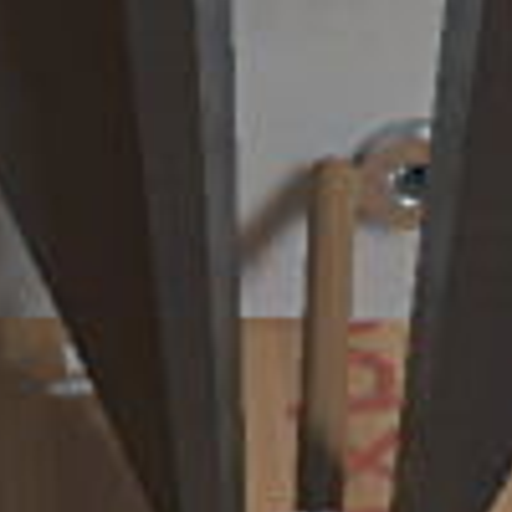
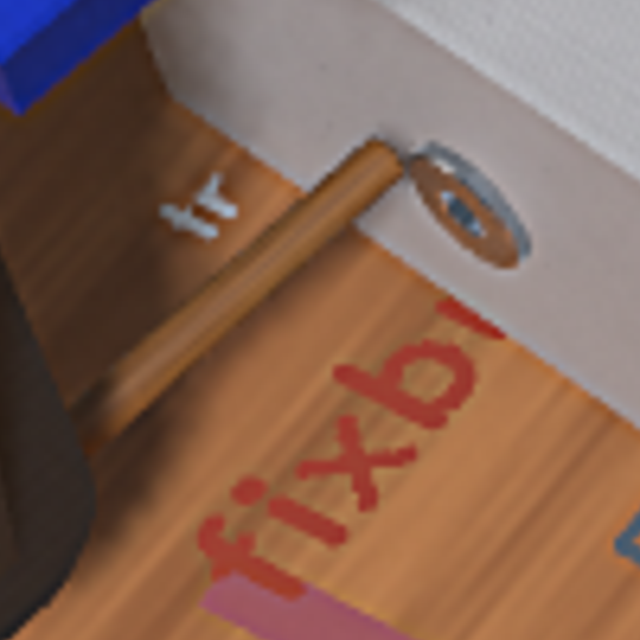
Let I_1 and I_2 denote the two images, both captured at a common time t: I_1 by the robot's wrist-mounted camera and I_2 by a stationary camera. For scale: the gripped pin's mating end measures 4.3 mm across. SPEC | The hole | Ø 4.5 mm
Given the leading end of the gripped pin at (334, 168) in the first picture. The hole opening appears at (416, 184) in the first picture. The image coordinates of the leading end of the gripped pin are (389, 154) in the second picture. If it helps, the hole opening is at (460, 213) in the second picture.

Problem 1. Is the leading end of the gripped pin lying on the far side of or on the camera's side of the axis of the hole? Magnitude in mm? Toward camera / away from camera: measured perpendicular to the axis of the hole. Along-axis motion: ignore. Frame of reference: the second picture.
2.5 mm to the far side

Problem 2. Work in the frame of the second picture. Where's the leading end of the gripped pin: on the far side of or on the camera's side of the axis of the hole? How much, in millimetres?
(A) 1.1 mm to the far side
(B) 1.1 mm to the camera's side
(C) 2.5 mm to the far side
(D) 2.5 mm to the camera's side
C

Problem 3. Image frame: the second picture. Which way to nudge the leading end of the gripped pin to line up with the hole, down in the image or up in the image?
Down

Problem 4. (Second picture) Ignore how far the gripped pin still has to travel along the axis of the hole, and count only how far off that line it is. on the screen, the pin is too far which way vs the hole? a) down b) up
b
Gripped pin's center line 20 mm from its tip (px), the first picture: (325, 350)
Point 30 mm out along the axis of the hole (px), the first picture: (411, 461)
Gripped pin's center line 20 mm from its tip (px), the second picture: (210, 313)
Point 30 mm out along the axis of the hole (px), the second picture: (192, 457)
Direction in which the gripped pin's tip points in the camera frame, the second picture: [0.63, -0.63, 0.46]
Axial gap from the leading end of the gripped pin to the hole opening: 0.2 mm
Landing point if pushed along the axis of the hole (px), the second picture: (390, 153)
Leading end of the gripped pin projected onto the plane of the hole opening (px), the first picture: (334, 167)

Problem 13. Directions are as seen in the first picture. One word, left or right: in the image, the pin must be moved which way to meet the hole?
right

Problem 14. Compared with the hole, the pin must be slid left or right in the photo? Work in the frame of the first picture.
Right
